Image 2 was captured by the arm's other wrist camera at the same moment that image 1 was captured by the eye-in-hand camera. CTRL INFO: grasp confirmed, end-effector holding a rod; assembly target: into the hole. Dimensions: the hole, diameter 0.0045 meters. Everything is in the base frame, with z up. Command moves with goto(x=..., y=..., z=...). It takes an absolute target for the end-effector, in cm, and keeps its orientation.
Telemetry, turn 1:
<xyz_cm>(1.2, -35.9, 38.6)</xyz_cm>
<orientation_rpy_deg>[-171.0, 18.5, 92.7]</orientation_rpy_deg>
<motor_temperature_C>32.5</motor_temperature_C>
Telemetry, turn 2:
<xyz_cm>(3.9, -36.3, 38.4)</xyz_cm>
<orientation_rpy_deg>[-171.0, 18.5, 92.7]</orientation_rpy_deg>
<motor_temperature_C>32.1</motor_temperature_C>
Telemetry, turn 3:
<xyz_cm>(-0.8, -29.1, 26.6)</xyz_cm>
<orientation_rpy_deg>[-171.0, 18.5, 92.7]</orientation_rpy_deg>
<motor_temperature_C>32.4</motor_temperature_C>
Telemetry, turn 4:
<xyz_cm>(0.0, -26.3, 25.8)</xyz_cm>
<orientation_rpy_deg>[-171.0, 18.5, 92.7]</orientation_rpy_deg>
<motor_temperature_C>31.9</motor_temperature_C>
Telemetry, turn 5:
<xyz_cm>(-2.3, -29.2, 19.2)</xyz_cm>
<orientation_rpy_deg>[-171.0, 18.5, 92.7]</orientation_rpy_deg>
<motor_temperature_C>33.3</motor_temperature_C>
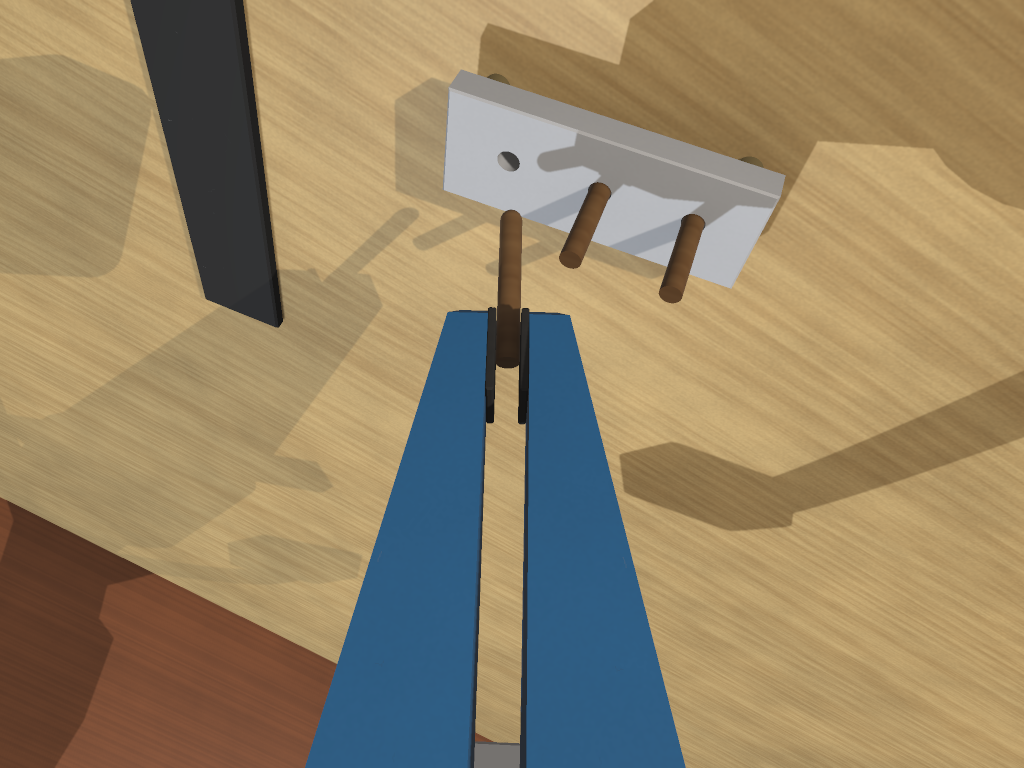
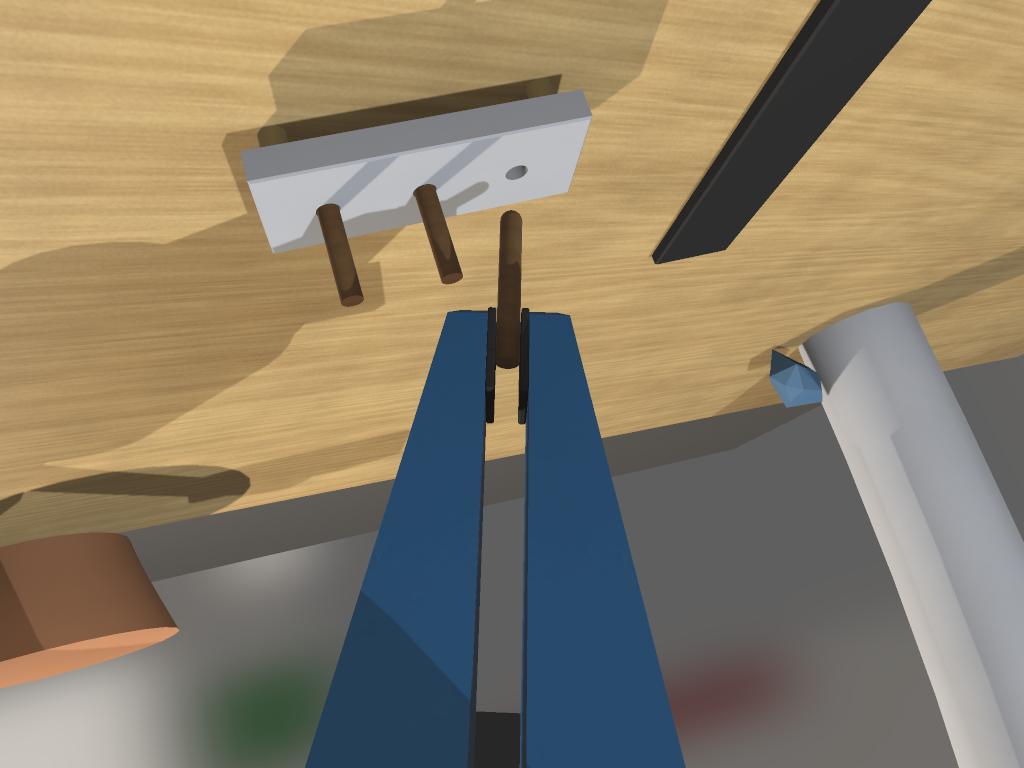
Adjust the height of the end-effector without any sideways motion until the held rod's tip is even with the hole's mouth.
goto(x=-2.3, y=-29.2, z=18.2)
